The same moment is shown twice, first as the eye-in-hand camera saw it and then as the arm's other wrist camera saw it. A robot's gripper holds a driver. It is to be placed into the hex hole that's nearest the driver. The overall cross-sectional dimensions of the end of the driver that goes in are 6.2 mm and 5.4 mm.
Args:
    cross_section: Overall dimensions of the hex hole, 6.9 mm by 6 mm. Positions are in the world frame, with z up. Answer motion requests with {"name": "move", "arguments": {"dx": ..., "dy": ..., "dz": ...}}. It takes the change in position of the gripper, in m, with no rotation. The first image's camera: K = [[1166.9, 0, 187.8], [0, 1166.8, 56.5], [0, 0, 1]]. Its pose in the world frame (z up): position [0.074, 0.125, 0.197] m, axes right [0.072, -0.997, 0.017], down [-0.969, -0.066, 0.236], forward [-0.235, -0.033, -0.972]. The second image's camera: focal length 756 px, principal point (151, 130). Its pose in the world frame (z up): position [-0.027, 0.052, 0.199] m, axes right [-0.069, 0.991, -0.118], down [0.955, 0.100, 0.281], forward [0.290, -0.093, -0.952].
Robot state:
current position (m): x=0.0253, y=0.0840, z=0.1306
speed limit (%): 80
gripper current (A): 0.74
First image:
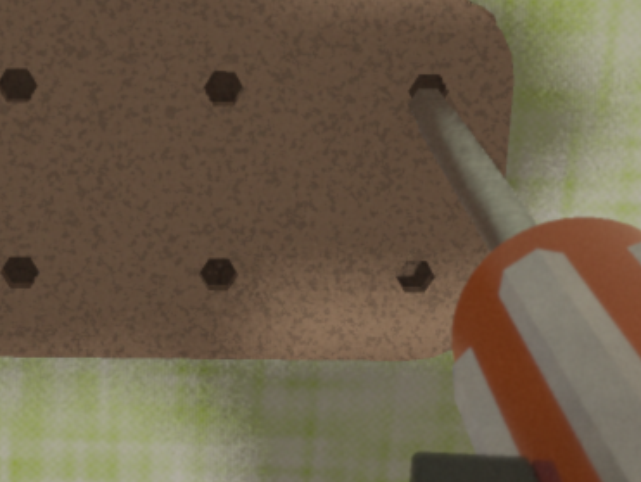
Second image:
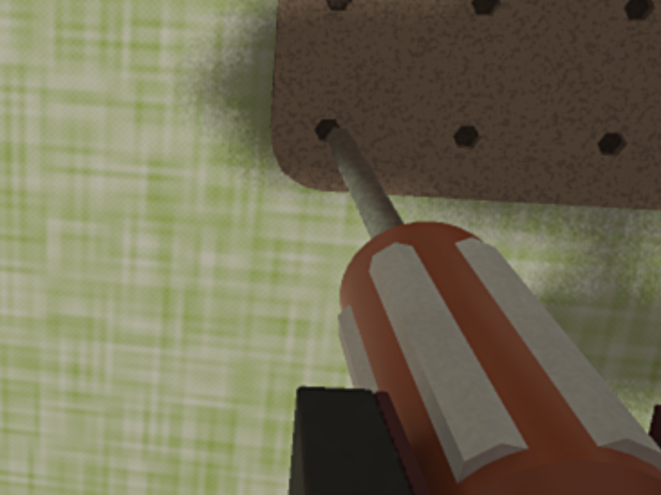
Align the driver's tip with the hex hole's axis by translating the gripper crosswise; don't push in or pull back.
{"name": "move", "arguments": {"dx": 0.0003, "dy": -0.0018, "dz": 0.0000}}

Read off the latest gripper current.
0.74 A
